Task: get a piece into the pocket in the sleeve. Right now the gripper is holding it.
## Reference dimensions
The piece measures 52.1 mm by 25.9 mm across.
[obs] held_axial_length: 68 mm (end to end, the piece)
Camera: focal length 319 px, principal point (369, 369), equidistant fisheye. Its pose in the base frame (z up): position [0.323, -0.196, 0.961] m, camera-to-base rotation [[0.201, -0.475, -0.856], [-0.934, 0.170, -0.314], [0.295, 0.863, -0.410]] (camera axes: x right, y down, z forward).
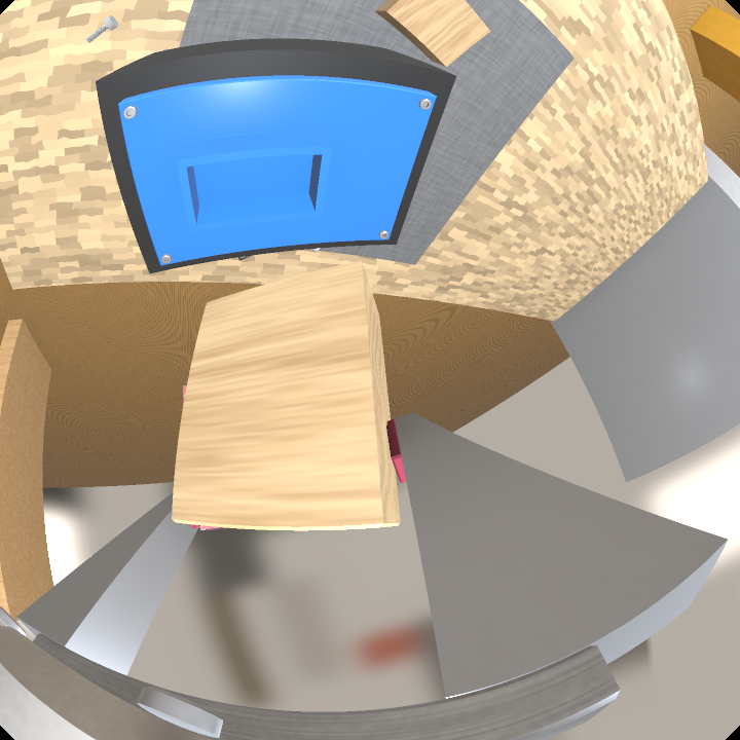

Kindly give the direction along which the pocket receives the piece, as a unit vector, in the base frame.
[0.00, 0.00, -1.00]
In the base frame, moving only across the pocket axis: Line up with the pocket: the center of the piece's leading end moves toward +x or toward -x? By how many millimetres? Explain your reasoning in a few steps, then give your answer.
Move to the right ≈ -7.4 mm, along [0.10, -1.00, 0.00]
Move away from the viewer ≈ -8.7 mm, along [-1.00, -0.10, 0.00]
x: -7.4 × 0.1 + -8.7 × -1.0 = 8.0 mm
=> +x, 8.0 mm
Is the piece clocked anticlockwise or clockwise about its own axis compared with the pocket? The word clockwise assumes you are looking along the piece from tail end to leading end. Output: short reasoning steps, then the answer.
Across its leading end, its midline runs from (229, 322) to (368, 289)
Matched to the pocket, that would run from (218, 303) to (369, 310)
So it's rolled about 24° anticlockwise
=> Anticlockwise
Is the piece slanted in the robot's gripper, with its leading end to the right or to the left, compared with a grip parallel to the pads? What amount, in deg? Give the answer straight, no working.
Right, 10°
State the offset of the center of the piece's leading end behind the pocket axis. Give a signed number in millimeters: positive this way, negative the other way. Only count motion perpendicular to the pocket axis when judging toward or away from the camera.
8.7
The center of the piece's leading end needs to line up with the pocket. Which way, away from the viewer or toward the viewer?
Toward
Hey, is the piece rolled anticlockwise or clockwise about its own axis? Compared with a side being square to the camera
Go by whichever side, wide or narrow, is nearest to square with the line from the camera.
Anticlockwise
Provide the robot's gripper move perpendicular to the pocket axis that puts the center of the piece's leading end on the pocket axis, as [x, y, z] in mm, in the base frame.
[7.9, 8.2, 0.0]
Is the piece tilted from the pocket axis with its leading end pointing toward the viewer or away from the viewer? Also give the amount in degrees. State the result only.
Away, 2°
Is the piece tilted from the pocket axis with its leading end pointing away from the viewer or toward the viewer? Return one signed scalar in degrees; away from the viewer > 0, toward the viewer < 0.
2
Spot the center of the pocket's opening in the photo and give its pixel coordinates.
(254, 188)
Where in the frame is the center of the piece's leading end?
(293, 305)
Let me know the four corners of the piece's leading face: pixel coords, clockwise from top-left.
(210, 301), (359, 261), (376, 312), (246, 340)
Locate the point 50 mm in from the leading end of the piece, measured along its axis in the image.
(285, 460)
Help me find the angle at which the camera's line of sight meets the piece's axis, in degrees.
50°
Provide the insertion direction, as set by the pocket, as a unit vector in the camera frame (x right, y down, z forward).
[-0.30, -0.86, 0.41]
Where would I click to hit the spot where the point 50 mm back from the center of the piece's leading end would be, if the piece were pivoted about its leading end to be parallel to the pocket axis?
(330, 456)
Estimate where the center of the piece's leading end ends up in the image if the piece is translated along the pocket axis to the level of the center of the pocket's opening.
(273, 201)
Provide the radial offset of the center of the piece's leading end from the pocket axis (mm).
11.4 mm
